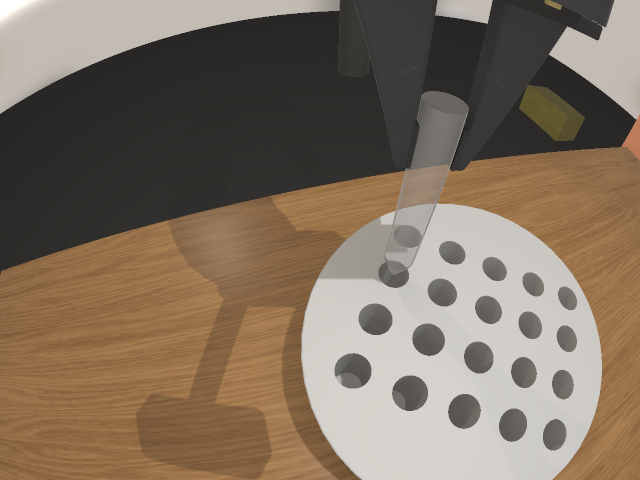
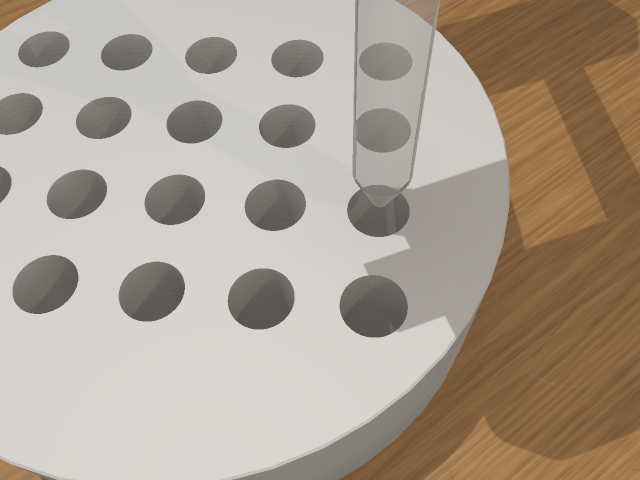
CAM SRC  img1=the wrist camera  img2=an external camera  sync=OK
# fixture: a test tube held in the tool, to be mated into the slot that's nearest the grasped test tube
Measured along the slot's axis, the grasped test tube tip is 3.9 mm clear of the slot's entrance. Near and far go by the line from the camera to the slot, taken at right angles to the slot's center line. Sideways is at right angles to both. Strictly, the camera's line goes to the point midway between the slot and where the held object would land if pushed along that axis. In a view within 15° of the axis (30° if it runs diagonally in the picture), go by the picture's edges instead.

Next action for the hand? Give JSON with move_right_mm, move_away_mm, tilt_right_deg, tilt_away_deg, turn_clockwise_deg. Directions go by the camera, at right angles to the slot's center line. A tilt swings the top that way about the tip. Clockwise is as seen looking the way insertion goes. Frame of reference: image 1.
{"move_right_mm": 0.3, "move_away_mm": 0.7, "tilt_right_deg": 0, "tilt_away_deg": 0, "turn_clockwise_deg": 0}
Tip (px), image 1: [394, 271]
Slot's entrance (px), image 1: [393, 273]
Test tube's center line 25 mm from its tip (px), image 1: [402, 247]
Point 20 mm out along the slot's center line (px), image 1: [400, 256]
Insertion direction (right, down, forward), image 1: [0.00, 0.60, 0.80]
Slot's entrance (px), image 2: [378, 210]
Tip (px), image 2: [379, 201]
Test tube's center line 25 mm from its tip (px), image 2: [384, 152]
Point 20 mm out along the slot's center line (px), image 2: [381, 173]
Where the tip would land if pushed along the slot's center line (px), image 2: [379, 208]
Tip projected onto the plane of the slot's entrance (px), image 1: [393, 274]
